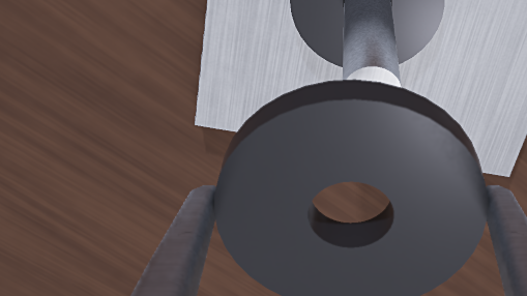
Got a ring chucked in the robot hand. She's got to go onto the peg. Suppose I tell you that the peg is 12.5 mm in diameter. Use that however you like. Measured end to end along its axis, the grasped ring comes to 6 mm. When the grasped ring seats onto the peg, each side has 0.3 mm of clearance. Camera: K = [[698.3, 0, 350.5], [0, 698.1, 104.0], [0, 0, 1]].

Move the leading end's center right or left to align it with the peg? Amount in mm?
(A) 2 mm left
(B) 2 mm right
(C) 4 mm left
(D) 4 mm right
D

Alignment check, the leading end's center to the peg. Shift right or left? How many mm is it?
4 mm right

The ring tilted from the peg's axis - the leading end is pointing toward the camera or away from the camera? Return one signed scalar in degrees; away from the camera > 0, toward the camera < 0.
0

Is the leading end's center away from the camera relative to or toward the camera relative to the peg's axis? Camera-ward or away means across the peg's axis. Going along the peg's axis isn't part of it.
Toward

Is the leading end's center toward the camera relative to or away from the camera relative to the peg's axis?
Toward

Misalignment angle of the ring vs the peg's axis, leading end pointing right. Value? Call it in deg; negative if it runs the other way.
0

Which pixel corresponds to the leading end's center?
(351, 191)

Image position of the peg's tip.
(371, 92)

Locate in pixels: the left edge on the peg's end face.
(342, 93)

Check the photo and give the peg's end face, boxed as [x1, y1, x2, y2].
[342, 66, 401, 117]

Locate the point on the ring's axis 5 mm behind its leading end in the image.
(351, 212)

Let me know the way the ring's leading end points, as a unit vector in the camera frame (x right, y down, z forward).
[0.00, -0.53, 0.85]

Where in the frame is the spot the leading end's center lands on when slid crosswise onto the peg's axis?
(378, 217)

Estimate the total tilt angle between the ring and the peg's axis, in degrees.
0
